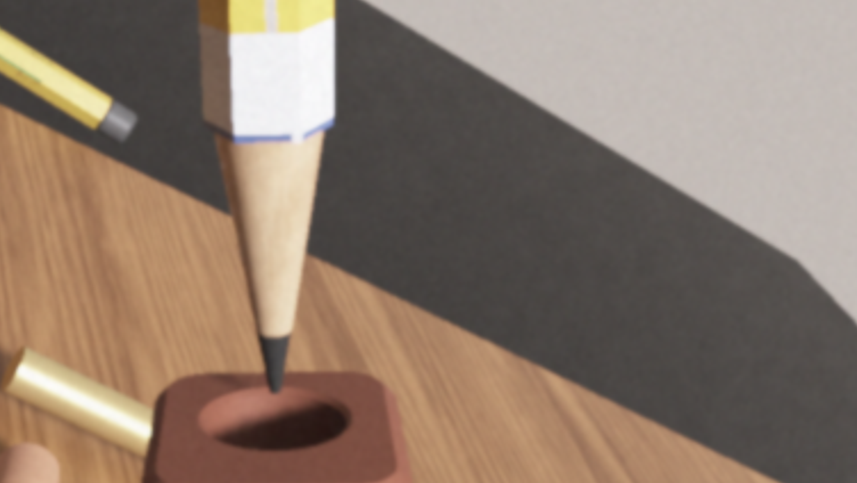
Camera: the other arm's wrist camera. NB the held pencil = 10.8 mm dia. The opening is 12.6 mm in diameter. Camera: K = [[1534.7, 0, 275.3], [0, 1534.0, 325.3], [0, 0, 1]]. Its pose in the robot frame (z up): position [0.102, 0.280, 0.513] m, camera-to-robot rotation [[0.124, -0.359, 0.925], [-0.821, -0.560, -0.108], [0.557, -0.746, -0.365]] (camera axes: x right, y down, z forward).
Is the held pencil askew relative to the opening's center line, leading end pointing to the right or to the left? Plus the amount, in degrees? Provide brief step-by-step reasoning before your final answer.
Leading end at (275, 391)
30 mm back along its center line: (267, 65)
If it were straight, that would be at (271, 61)
The difference has a component of 4.3 px to the left
At about 12.07 px/mm, that's 4.3 / 12.07 = 0.4 mm
Its tail end leans asin(0.4 / 30) = 1° that way, so its leading end points to the right
Final answer: Right, 1 deg
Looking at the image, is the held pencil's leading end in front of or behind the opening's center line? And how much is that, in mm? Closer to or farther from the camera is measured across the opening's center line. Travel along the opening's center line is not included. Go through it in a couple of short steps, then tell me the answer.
Leading end at (275, 391), opening at (275, 417)
Gap along the axis ≈ 1.1 mm
Pushed straight in, it lands at (275, 402)
Its miss has a component of 14.8 px away from the viewer
Scale that way ≈ 4.59 px/mm
Offset = 14.8 / 4.59 = 3.2 mm
Final answer: Behind, 3.2 mm
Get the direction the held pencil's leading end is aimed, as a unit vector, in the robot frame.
[0.06, -0.57, -0.82]
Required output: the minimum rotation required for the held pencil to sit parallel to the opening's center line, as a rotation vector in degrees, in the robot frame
[0, 3, -2]
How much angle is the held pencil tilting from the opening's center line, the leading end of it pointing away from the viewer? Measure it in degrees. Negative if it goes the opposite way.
3
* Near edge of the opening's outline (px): (275, 448)
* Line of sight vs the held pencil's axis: 63 deg
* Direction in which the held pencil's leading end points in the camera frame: [0.02, 0.91, 0.41]
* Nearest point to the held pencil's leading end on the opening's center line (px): (275, 405)
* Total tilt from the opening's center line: 3 deg
